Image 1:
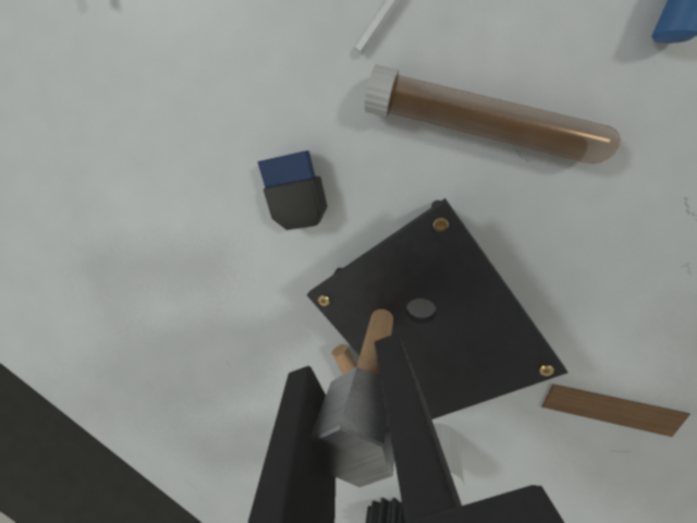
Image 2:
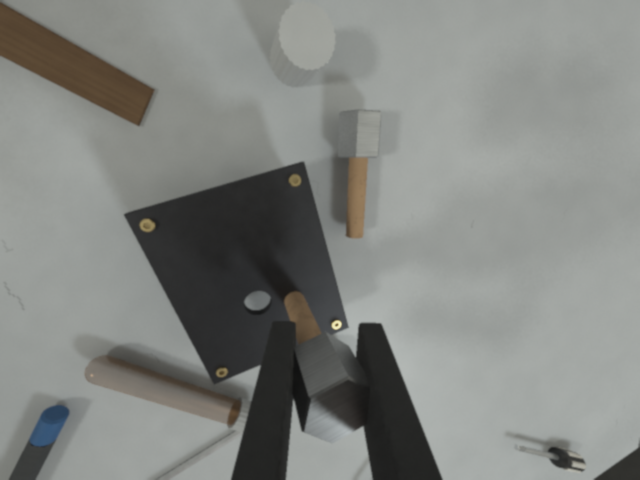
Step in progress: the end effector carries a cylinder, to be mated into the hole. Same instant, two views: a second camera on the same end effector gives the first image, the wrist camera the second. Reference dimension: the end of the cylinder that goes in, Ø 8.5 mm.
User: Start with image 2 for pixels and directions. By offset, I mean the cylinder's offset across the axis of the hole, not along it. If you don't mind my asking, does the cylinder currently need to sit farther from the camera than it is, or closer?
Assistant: closer

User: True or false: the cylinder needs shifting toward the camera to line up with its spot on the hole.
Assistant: True

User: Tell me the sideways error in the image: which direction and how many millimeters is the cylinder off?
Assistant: Right, 14.5 mm

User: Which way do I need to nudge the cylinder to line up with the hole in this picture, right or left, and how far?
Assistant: Left, 14.5 mm

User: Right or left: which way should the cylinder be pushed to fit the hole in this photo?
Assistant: It should be pushed to the left.
